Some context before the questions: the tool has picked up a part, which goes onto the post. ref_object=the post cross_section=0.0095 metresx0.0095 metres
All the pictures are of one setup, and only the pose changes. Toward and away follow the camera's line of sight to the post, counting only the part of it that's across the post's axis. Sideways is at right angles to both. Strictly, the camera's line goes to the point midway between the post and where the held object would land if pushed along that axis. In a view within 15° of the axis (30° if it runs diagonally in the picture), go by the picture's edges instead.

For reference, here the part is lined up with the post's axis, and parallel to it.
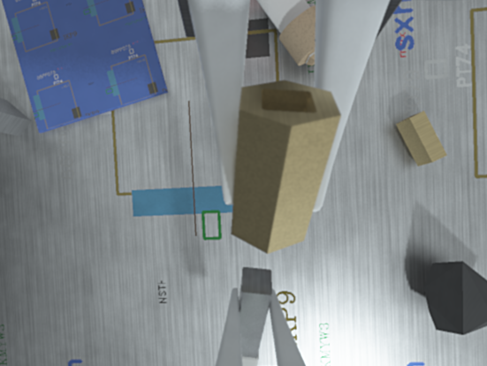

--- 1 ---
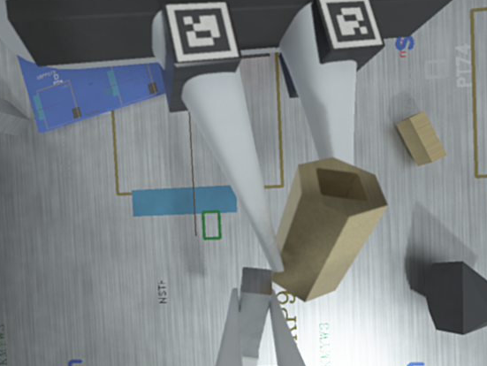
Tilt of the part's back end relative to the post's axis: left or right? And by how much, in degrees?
right, 4°
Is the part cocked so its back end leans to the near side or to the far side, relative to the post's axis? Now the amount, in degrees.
0°
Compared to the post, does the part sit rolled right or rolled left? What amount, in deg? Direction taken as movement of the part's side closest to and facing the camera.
left, 1°
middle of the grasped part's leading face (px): (301, 270)
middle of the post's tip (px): (256, 280)
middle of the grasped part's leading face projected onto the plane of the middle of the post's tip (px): (296, 285)
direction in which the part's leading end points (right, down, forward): [-0.07, 0.74, 0.67]
